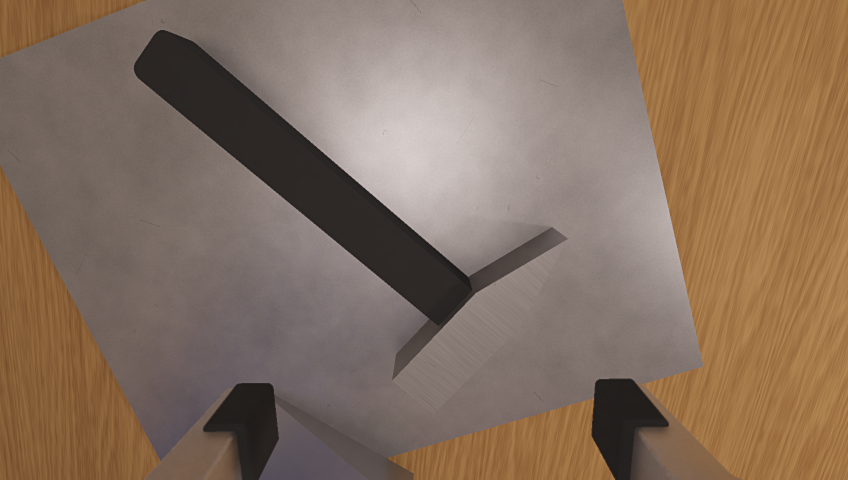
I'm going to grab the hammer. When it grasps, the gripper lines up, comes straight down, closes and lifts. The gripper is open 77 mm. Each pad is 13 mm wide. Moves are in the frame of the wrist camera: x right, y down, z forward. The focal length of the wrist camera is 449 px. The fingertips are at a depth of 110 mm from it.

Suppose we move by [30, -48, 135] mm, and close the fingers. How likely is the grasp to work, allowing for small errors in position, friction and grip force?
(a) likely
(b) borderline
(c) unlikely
c
